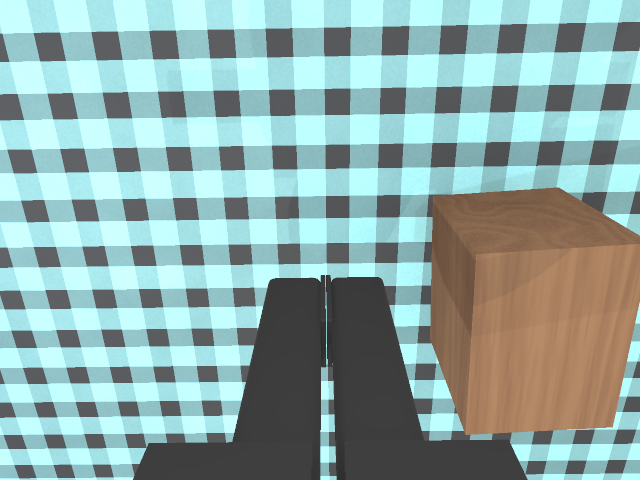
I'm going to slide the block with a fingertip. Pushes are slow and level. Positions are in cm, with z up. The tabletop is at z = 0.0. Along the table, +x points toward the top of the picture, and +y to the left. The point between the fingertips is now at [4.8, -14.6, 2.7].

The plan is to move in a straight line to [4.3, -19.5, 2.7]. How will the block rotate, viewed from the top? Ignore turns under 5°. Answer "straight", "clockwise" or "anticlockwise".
straight

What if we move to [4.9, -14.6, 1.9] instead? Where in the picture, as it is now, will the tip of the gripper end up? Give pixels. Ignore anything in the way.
[325, 278]

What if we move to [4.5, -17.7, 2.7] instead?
[436, 304]
